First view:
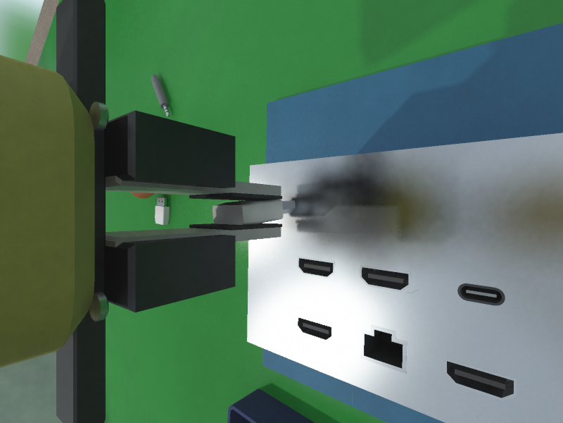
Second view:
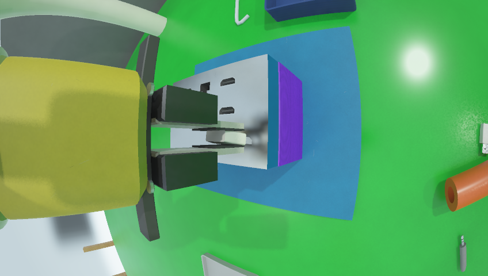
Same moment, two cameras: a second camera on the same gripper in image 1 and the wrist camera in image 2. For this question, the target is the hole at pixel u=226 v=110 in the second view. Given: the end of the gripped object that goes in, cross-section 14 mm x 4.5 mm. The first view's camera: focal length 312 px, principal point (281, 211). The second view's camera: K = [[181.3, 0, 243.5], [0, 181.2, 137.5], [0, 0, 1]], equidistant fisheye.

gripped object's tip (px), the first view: (281, 206)
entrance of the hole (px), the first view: (315, 267)
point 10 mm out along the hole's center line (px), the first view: (298, 271)
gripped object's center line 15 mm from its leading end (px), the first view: (254, 210)
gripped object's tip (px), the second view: (243, 140)
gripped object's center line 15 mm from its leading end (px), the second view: (229, 138)
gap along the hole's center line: 0 mm
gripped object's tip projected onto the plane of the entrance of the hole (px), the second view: (243, 140)
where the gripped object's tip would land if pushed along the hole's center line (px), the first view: (282, 206)
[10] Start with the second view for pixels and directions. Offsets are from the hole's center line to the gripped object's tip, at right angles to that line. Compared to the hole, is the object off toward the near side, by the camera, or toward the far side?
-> Toward the near side, 18 mm.
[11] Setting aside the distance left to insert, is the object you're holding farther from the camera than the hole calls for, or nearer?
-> Nearer
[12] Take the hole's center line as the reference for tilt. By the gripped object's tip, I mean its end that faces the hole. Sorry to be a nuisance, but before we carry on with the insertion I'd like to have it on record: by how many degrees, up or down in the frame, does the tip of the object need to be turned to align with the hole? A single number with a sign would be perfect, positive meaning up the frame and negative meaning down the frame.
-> +6°
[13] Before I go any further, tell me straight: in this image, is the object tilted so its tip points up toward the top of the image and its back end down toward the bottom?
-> No
